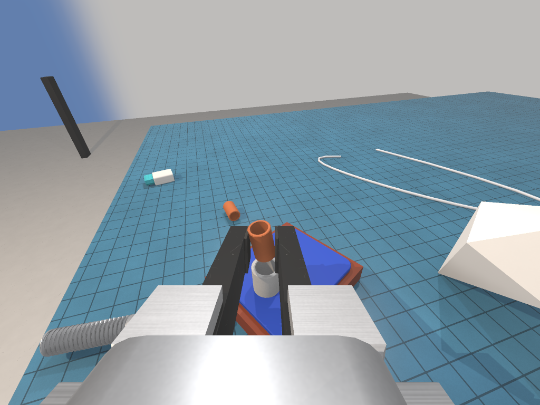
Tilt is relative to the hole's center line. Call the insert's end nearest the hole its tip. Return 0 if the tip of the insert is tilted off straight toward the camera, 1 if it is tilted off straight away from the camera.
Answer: 1
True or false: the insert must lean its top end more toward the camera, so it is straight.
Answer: False
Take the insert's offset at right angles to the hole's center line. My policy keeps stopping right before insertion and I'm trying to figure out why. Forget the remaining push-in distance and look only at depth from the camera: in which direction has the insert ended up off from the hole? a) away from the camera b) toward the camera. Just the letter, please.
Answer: b
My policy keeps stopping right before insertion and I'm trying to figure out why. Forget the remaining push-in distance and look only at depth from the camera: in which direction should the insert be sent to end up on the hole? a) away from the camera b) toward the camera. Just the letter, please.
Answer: a
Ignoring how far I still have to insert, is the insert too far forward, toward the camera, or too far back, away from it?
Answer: It's too far forward.
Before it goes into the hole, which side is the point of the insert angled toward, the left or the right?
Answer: It's angled toward the right.
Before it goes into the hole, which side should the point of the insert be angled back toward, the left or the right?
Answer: It should be angled back toward the left.
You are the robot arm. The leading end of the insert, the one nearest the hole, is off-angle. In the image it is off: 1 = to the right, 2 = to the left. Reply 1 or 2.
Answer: 1
